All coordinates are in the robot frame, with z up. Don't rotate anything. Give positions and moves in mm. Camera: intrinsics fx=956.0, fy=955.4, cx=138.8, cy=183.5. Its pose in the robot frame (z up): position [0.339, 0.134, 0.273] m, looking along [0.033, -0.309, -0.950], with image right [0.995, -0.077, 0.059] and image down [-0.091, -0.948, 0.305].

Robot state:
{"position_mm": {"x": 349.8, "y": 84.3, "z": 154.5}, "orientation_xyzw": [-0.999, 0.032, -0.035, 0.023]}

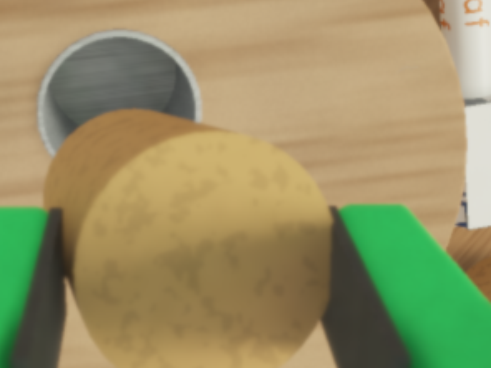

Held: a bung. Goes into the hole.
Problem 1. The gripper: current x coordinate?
349.8 mm

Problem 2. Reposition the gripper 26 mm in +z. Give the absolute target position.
{"x": 349.8, "y": 84.3, "z": 180.5}

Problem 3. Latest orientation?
[-0.999, 0.032, -0.035, 0.023]
